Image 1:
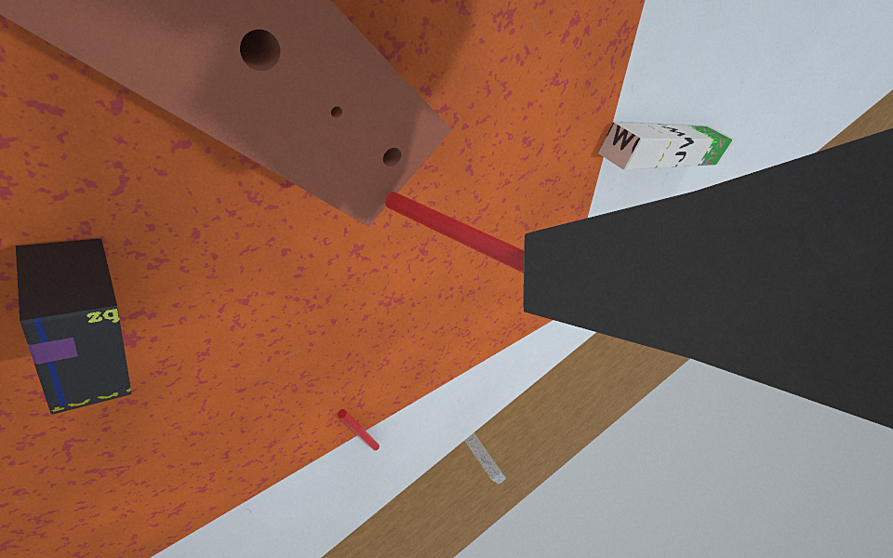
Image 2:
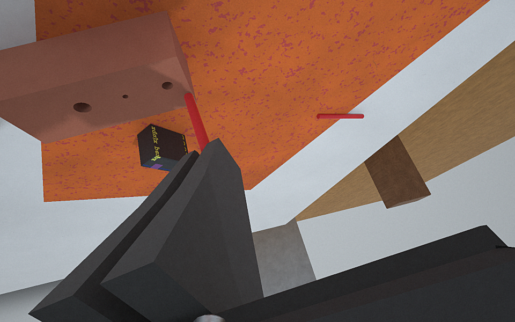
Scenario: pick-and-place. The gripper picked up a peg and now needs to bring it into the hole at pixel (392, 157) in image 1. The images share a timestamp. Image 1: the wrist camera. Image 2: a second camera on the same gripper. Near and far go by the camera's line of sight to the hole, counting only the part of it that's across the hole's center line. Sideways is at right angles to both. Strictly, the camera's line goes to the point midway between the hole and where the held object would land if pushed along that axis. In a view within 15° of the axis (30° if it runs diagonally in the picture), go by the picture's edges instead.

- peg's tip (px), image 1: (391, 200)
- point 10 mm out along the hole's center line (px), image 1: (411, 176)
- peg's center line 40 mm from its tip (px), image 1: (515, 258)
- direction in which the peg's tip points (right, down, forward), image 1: [-0.76, -0.41, 0.50]
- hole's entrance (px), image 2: (167, 85)
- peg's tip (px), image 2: (188, 96)
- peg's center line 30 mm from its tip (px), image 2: (201, 134)
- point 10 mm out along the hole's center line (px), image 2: (170, 102)
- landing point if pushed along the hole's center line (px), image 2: (187, 93)
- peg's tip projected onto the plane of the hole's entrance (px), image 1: (387, 195)
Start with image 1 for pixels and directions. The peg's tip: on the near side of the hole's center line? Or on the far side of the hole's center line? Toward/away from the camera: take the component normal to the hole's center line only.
far side
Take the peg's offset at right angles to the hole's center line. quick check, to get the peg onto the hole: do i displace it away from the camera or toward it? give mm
toward the camera, 8.5 mm
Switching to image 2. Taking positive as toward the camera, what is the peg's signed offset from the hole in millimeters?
-7.4 mm
